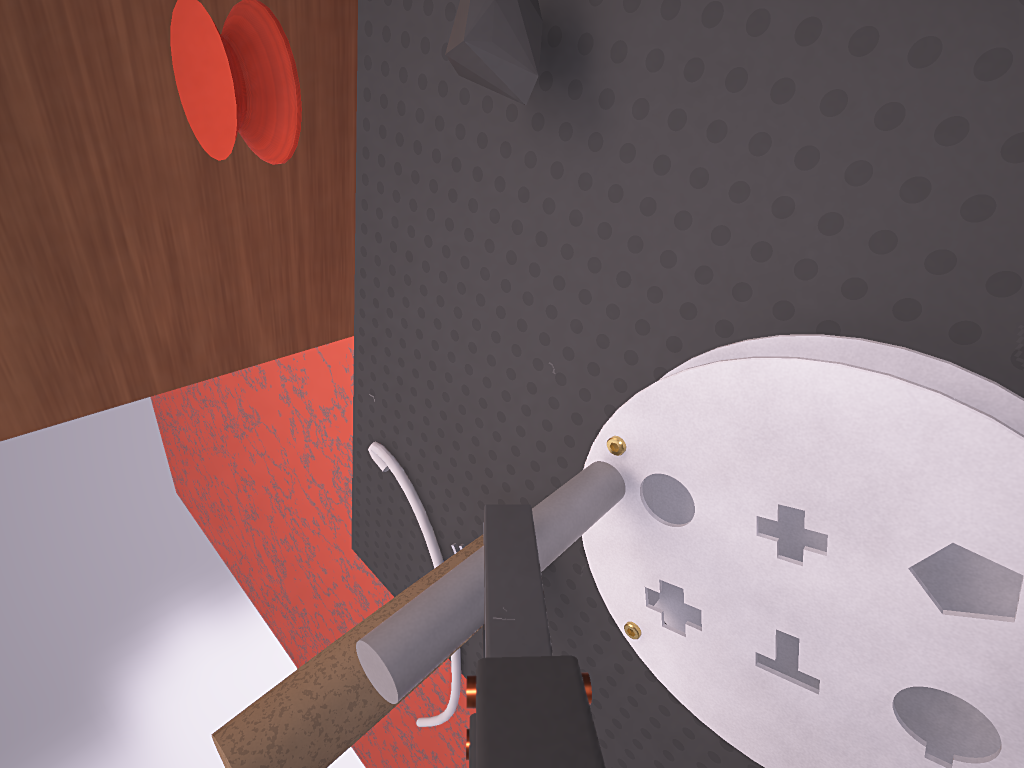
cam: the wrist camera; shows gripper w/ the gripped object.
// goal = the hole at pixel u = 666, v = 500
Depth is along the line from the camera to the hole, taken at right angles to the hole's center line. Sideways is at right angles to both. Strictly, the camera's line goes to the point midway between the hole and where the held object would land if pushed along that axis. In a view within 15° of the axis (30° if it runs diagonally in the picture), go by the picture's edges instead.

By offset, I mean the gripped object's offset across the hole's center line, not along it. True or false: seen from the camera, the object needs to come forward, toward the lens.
True
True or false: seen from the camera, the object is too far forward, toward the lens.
False
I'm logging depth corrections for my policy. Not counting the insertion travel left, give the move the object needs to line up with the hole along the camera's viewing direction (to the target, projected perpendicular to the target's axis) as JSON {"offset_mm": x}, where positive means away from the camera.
{"offset_mm": -8.6}
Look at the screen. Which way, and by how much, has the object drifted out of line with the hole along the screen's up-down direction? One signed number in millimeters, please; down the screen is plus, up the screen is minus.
-17.3 mm
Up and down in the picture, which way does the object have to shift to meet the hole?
Down
